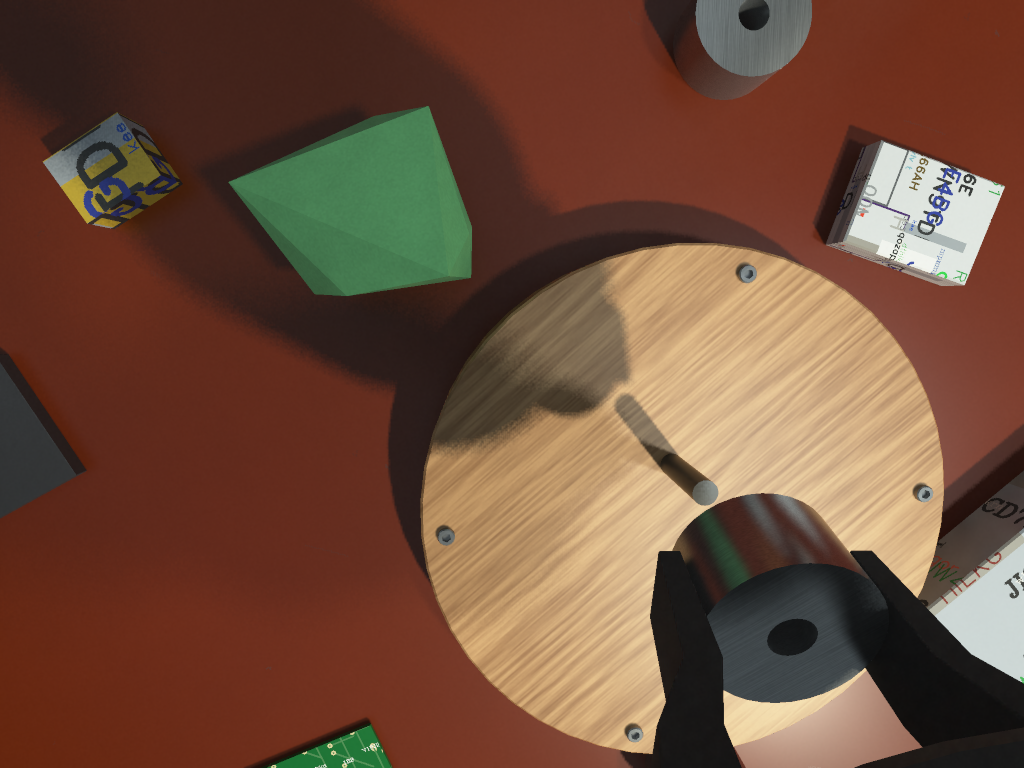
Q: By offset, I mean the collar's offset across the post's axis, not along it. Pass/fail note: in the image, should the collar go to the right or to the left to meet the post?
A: To the right
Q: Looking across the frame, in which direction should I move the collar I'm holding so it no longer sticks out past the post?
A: To the right.
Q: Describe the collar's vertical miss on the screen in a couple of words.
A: Too far down
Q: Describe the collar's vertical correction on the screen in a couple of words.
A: Move it up
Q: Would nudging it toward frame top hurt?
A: No
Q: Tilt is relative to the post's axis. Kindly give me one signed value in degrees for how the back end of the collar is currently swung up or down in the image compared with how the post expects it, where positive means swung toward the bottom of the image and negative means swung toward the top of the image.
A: +16.8°
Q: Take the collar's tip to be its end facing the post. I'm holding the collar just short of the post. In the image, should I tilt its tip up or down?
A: Down
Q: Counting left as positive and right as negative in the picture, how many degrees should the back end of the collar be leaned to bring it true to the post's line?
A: -1.8°
